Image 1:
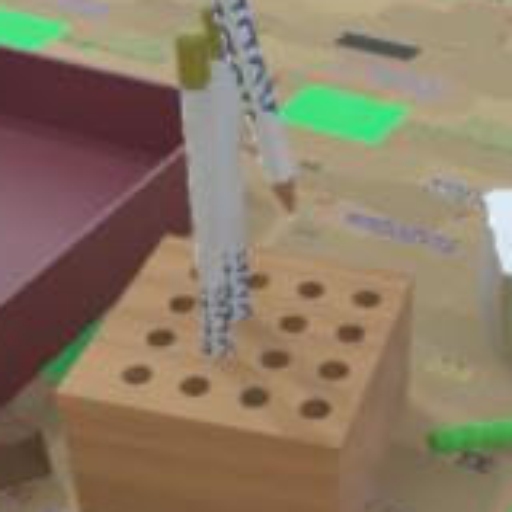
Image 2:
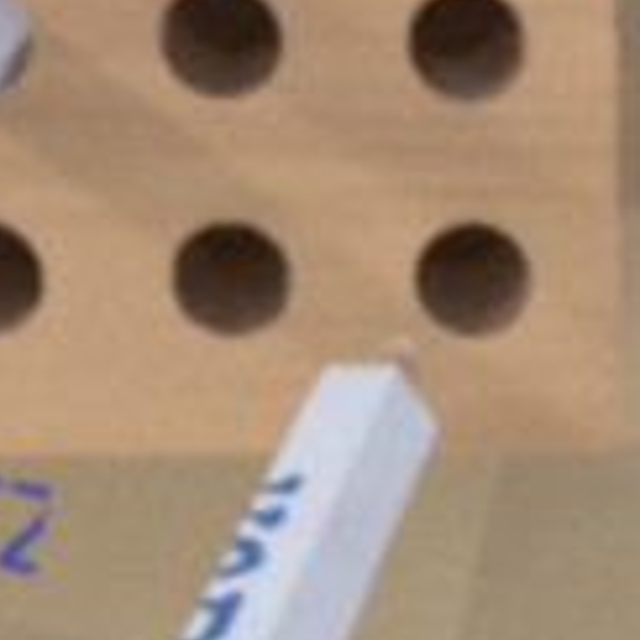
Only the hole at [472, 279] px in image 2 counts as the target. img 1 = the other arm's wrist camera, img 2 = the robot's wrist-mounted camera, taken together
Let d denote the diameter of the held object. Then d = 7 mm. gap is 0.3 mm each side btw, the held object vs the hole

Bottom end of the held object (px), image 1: (294, 221)
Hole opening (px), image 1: (315, 409)
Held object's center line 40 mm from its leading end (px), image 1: (245, 59)
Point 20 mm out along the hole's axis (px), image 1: (314, 342)
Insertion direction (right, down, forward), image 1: [0.03, 0.73, 0.68]
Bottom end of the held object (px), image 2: (405, 344)
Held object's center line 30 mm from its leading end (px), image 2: (307, 549)
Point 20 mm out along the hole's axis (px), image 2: (483, 324)
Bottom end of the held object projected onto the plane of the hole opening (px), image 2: (393, 230)
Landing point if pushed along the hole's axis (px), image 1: (299, 397)
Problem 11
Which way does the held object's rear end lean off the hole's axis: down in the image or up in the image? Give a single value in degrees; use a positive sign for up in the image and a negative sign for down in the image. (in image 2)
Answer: -9.5
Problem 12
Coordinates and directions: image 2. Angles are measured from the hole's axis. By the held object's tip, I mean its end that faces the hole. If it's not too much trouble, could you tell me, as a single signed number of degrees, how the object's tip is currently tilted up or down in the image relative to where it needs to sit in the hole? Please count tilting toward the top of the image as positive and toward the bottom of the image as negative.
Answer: +9.5°
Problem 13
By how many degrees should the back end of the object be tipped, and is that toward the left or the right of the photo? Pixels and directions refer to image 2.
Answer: 10.0°, toward the right.
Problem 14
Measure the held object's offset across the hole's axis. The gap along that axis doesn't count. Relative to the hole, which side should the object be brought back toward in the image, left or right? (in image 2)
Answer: Right
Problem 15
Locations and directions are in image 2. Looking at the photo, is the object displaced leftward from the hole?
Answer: Yes
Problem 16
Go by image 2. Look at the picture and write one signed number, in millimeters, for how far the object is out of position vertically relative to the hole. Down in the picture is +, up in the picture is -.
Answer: -3 mm
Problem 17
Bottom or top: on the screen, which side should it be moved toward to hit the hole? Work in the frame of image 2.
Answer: bottom
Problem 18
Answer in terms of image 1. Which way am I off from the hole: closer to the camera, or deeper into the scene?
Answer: Deeper into the scene.
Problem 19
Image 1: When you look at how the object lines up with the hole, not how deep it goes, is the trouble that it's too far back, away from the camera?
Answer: Yes
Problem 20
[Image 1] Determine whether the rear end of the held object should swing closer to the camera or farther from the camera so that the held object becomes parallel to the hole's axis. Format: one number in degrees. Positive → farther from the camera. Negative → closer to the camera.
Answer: 6.5
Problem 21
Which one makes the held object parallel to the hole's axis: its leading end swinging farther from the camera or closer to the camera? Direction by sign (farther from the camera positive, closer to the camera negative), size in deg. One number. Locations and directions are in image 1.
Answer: -6.5
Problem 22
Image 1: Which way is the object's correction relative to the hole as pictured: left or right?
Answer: Right
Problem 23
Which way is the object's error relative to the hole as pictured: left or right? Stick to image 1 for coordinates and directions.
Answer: Left
